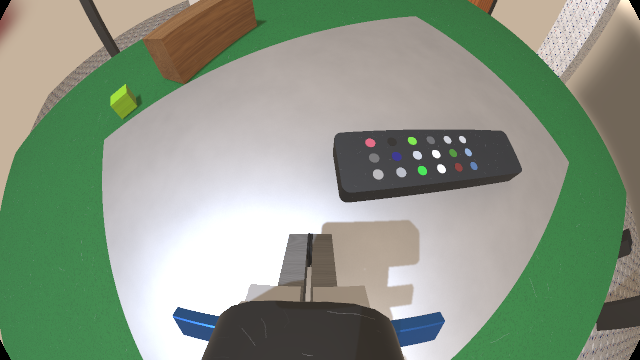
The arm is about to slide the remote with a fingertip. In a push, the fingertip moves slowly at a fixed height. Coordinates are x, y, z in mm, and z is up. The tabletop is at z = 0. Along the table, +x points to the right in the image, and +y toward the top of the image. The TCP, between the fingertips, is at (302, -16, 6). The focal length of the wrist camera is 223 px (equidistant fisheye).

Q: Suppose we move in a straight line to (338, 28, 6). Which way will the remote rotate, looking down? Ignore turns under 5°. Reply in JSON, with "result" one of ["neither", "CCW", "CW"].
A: {"result": "CW"}
